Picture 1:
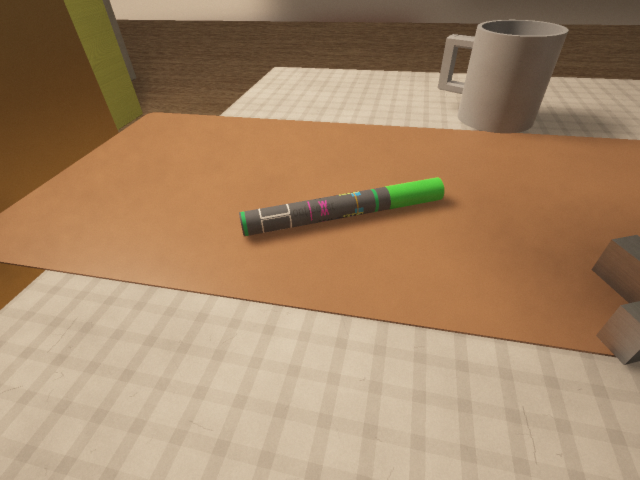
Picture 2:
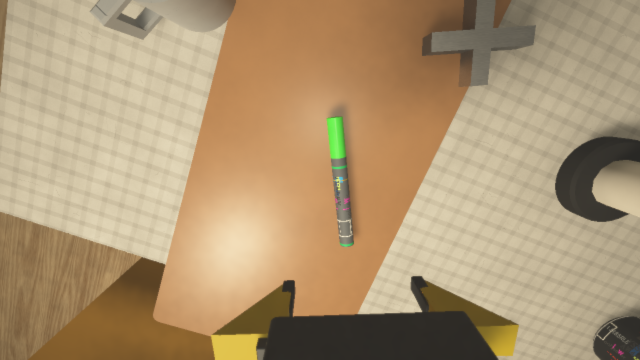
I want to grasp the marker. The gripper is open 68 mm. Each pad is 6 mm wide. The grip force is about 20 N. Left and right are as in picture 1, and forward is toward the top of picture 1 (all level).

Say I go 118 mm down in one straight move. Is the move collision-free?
Yes.
